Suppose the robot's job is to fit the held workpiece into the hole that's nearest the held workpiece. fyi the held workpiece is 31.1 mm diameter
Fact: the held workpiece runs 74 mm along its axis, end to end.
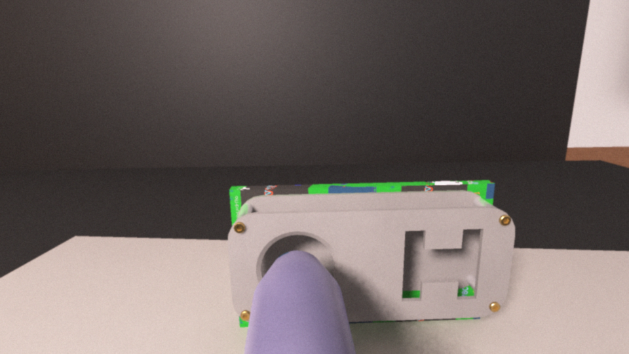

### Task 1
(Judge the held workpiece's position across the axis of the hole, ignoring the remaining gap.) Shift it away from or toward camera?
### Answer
Away
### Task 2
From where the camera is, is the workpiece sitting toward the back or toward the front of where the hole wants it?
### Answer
front
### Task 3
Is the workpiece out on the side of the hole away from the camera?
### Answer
No
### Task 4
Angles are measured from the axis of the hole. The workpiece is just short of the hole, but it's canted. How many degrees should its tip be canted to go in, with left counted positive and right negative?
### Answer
-2°
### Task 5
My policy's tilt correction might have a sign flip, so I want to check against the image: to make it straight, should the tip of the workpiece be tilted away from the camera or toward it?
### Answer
The tip should be tilted away from the camera.
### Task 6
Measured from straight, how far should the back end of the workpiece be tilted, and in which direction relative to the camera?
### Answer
2°, toward the camera
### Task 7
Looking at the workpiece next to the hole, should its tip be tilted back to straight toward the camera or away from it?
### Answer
Its tip should be tilted back away from the camera.
